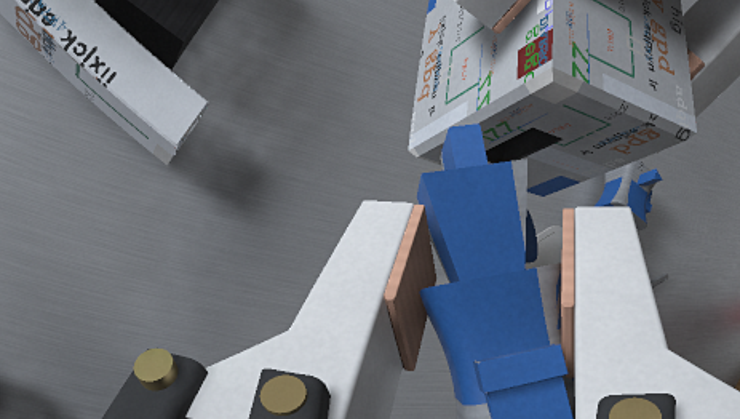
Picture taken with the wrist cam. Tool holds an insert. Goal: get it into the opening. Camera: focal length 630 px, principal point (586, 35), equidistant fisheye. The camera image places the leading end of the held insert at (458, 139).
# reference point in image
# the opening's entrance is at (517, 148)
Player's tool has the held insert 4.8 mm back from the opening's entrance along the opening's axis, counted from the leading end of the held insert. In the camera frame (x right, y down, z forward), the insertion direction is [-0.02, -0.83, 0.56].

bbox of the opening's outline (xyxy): [475, 128, 561, 166]
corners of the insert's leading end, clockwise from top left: (448, 127), (478, 123), (466, 150), (440, 154)
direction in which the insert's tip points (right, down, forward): [-0.23, -0.89, 0.39]
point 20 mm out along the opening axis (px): (513, 269)
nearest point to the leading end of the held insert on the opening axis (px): (516, 175)
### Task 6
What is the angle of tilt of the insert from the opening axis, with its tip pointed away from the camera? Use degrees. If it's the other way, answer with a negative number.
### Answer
-8
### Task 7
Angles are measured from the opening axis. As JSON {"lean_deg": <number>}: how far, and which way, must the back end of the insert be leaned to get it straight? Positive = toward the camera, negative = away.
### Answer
{"lean_deg": 8}
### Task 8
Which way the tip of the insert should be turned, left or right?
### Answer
It should be turned to the right.
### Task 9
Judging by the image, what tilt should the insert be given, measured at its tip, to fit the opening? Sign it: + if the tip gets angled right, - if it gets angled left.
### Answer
14°
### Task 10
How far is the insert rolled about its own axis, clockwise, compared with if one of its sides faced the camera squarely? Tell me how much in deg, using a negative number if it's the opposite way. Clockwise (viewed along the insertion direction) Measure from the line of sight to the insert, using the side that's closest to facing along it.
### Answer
9
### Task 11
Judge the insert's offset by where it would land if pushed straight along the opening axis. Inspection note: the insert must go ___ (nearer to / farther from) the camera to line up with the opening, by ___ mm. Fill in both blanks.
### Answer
Farther from, 12 mm
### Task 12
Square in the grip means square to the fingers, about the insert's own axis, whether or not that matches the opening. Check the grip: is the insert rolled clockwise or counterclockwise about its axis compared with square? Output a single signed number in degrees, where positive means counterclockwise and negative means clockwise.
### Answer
-16
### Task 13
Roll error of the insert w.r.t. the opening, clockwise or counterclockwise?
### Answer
counterclockwise
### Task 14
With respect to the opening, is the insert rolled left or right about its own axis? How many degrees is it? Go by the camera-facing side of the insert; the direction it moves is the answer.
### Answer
28 degrees left
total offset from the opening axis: 1.5 cm
